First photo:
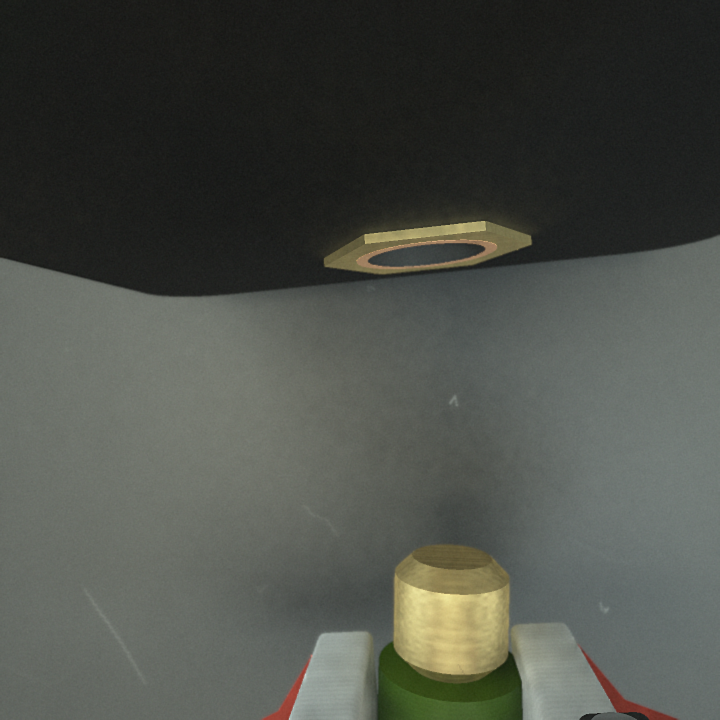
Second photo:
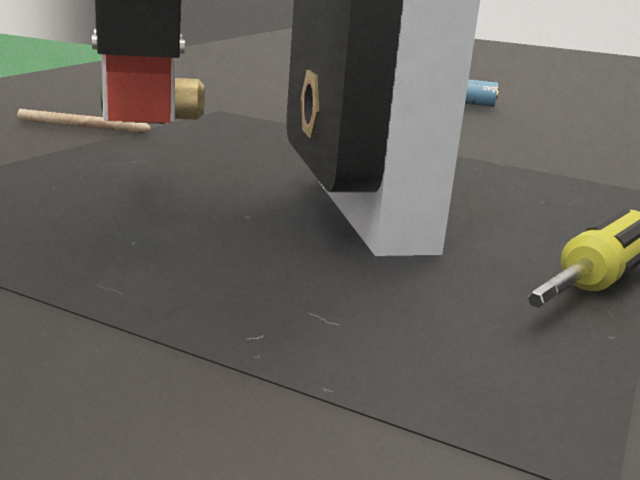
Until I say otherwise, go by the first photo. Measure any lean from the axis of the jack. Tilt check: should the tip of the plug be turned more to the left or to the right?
left

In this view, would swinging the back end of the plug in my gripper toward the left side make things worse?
Yes
